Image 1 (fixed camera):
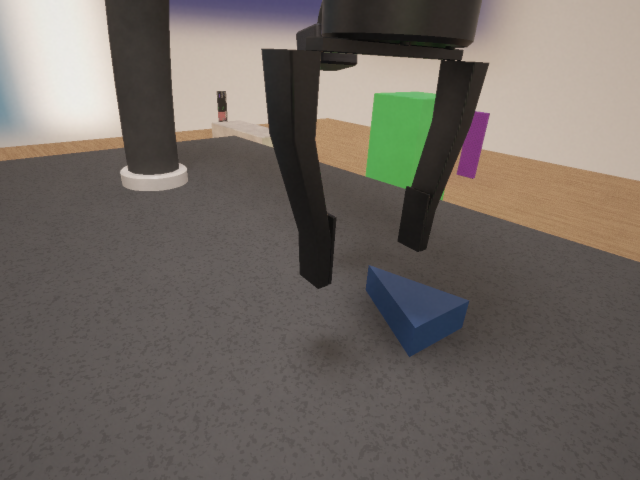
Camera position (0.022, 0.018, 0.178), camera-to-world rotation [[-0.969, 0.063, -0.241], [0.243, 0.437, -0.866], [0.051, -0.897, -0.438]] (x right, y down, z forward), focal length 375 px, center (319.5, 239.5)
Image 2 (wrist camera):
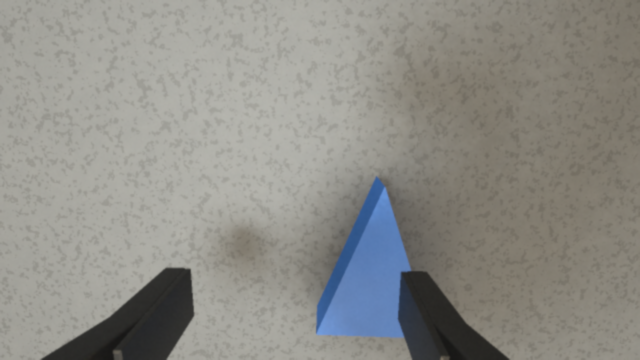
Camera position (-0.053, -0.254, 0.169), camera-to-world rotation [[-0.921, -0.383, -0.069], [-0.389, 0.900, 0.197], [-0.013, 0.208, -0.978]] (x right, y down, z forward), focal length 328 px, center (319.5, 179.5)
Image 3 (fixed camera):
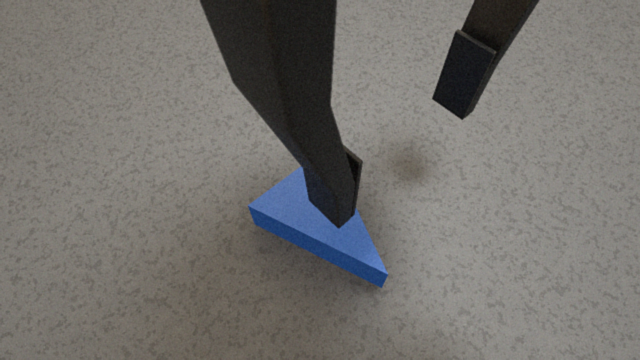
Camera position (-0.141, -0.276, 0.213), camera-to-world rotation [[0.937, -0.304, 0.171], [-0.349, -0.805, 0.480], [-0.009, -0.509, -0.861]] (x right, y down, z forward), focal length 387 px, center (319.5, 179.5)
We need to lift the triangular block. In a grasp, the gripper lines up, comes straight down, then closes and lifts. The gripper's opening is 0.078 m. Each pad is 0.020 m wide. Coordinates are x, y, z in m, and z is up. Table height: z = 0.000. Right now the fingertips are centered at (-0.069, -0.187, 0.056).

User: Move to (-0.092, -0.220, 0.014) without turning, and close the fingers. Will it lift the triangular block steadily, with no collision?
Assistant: Yes.

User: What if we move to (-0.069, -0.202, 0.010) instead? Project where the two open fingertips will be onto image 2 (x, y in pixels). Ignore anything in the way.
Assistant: (237, 218) and (391, 220)

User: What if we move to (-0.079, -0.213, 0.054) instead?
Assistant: (242, 239) and (452, 242)

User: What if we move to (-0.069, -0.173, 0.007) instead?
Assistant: (220, 264) and (366, 266)

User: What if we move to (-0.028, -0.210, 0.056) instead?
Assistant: (102, 198) and (320, 201)

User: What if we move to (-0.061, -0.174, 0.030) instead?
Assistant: (187, 279) and (355, 281)

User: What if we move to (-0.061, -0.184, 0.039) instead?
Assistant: (187, 269) and (368, 272)
